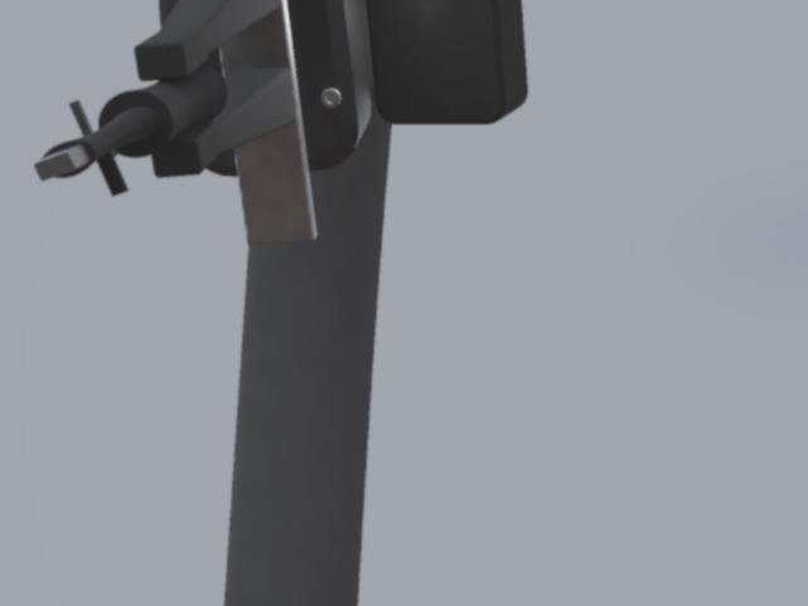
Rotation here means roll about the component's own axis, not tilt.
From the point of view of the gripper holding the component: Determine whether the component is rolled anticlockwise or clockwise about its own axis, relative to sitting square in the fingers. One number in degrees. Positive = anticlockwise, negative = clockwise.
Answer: -16
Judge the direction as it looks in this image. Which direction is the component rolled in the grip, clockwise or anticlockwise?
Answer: Anticlockwise
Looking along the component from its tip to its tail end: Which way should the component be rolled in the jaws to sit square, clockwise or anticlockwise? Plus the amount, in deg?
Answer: 16 degrees clockwise
